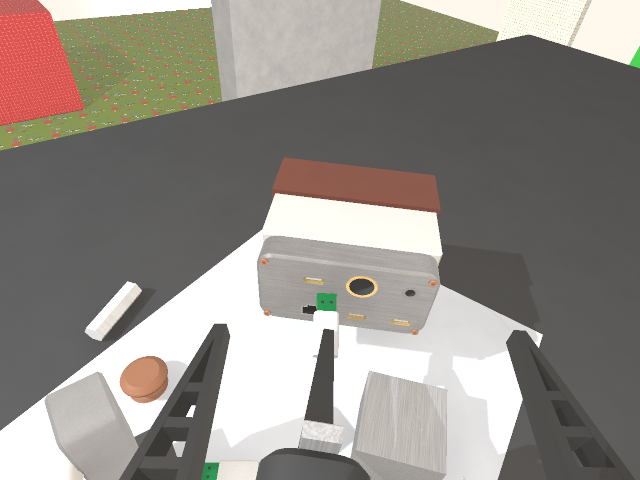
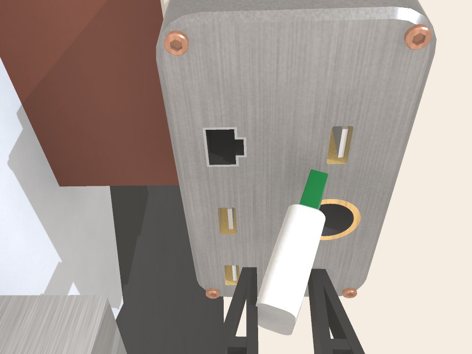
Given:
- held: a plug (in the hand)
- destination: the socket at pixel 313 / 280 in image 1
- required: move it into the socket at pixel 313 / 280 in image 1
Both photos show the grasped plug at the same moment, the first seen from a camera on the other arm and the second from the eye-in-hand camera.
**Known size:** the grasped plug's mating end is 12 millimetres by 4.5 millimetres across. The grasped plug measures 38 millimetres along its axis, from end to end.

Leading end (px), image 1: [326, 294]
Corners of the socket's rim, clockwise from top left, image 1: [303, 276], [324, 279], [323, 285], [303, 282]
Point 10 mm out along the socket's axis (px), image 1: [311, 293]
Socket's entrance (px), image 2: [339, 145]
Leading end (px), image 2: [316, 185]
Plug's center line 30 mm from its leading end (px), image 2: [284, 287]
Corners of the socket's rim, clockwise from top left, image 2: [331, 126], [353, 125], [346, 163], [326, 164]
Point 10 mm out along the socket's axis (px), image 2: [345, 174]
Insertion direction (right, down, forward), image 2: [0.02, -0.72, 0.70]
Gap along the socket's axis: 4.9 mm
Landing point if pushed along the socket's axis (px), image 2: [314, 171]
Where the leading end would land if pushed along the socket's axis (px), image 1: [327, 288]
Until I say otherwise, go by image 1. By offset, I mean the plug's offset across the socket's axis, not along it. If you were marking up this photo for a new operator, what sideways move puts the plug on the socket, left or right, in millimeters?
Left, 9.4 mm
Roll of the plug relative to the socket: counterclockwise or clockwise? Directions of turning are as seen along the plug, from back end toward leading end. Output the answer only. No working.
Clockwise
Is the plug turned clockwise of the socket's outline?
Yes.
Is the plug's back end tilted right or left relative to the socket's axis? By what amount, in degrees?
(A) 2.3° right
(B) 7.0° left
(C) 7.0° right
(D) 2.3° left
C
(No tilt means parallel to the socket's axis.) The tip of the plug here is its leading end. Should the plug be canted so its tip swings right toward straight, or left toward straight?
Right
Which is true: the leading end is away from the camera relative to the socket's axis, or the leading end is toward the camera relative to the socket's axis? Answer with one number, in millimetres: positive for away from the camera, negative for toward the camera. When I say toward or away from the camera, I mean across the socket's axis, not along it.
+5.0
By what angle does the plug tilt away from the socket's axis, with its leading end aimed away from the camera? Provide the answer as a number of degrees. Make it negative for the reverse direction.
-18.8
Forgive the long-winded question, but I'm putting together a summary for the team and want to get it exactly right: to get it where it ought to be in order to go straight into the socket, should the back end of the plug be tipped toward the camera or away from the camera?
Toward
